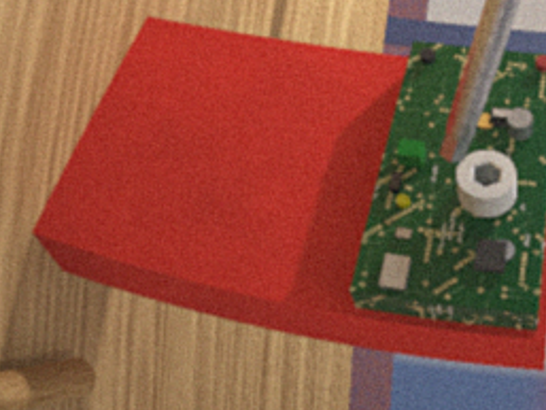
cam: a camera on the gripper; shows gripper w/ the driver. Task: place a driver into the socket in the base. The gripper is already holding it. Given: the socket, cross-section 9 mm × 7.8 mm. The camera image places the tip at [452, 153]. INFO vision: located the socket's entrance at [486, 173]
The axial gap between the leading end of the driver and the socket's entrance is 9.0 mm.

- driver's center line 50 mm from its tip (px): [495, 23]
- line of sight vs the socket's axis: 33 deg
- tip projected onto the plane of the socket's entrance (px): [454, 170]
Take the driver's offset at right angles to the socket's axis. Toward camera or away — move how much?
1.7 mm toward the camera.
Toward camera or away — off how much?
1.7 mm away from the camera.
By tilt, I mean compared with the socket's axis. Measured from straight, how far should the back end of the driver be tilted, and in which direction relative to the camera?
6°, toward the camera
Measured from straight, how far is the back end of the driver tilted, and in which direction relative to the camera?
6°, away from the camera
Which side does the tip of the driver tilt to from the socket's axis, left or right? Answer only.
left
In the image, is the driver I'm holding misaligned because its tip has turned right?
No
